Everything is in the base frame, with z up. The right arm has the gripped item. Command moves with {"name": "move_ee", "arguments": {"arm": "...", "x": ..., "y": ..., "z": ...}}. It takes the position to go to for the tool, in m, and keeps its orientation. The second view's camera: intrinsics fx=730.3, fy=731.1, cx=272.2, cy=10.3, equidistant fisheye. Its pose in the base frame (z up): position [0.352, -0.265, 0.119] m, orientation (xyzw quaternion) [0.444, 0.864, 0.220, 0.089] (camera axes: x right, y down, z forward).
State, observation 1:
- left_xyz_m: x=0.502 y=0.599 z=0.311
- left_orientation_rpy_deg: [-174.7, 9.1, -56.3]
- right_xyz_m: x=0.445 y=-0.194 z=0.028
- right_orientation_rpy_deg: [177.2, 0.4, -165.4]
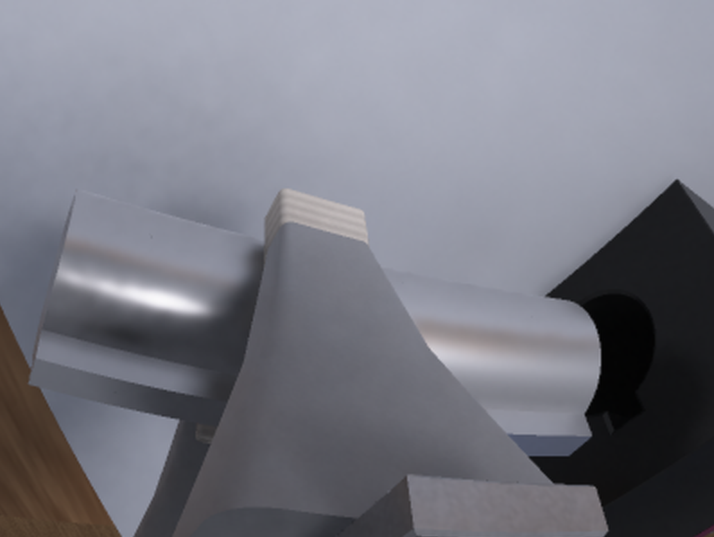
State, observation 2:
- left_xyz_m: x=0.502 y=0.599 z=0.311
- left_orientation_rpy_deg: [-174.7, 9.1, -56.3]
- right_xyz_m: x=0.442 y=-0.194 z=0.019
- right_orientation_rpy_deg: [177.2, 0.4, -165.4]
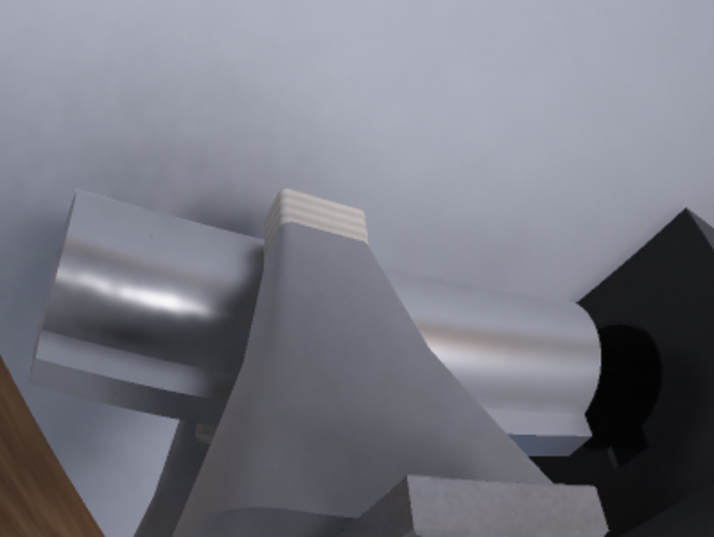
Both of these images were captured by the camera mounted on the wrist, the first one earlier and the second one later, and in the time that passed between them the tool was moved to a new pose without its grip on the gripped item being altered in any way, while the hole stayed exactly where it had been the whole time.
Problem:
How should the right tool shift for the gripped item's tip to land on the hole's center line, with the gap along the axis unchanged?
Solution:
{"name": "move_ee", "arguments": {"arm": "right", "x": 0.443, "y": -0.194, "z": 0.017}}

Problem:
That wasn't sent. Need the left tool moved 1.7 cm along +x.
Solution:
{"name": "move_ee", "arguments": {"arm": "left", "x": 0.519, "y": 0.599, "z": 0.311}}

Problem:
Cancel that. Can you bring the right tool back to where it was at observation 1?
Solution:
{"name": "move_ee", "arguments": {"arm": "right", "x": 0.445, "y": -0.194, "z": 0.028}}
